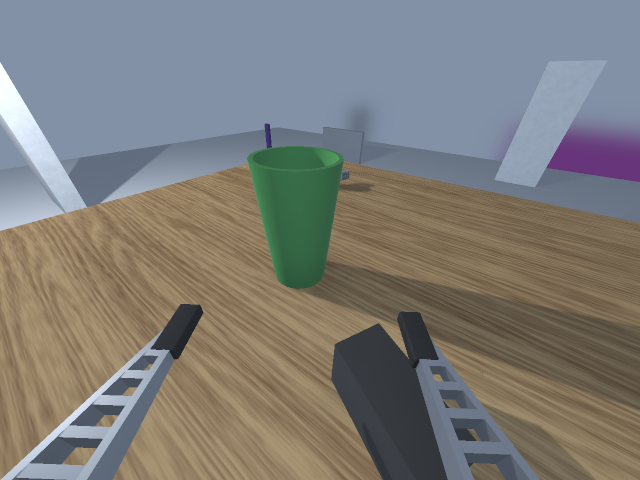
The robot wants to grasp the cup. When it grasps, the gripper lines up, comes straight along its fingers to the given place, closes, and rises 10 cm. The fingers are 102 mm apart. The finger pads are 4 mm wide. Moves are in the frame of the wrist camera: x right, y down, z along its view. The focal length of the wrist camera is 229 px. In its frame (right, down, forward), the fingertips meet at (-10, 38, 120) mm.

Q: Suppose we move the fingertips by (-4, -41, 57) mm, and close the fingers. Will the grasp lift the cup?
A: No

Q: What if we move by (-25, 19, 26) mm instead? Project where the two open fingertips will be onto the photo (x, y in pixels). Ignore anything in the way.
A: (184, 326) and (343, 331)

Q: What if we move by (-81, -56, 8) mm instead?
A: (65, 203) and (247, 209)

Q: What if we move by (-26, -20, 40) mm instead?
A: (195, 262) and (341, 267)

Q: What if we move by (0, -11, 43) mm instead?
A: (233, 275) and (377, 280)

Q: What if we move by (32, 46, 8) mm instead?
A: (267, 386) and (450, 393)

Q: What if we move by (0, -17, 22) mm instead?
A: (220, 270) and (385, 276)
